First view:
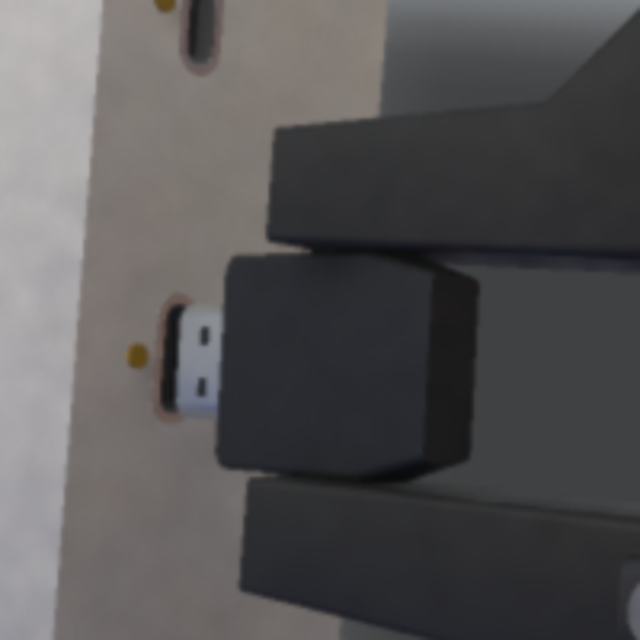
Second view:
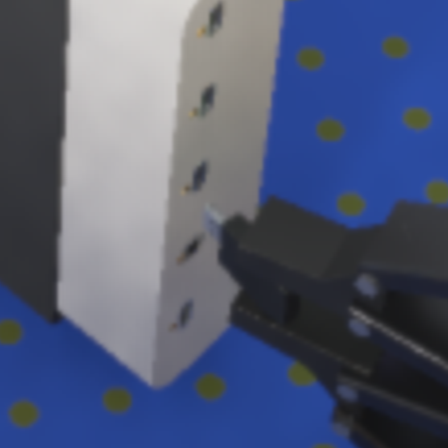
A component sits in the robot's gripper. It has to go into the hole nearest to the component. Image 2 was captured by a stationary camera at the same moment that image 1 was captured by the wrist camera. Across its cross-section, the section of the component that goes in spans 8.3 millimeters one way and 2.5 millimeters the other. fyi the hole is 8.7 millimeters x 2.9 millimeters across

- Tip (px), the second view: [207, 214]
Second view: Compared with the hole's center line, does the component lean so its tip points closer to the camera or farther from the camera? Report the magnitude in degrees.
Farther, 6.6°
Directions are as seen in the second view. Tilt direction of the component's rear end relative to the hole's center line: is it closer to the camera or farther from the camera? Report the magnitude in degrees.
Closer, 6.6°
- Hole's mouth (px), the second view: [199, 176]
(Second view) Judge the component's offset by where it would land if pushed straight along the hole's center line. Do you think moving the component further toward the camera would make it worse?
Yes
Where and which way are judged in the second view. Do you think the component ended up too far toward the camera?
Yes
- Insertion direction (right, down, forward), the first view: [-0.80, -0.05, 0.60]
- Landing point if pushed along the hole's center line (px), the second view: [180, 193]
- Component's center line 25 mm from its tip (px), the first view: [417, 367]
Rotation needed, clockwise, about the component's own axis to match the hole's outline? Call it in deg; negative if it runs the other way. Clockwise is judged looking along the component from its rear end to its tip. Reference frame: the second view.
0.0
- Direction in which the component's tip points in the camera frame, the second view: [-0.59, -0.62, 0.52]
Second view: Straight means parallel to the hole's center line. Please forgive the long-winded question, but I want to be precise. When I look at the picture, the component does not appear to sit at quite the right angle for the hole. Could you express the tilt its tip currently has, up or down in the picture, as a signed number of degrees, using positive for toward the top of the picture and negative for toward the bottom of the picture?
+8.2°
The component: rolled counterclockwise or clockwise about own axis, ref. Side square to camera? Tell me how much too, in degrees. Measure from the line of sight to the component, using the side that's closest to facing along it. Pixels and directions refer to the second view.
Unclear from this view: somewhere between 47.0° clockwise and 2.0° counterclockwise. I'd look again from closer, or from another side.
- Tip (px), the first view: [191, 361]
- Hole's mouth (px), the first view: [175, 358]
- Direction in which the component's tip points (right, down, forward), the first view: [-0.68, -0.01, 0.73]
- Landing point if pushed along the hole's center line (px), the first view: [119, 356]
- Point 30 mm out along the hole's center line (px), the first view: [484, 383]
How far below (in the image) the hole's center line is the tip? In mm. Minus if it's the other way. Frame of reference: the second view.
+5.3
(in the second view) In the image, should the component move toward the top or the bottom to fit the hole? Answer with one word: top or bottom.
top
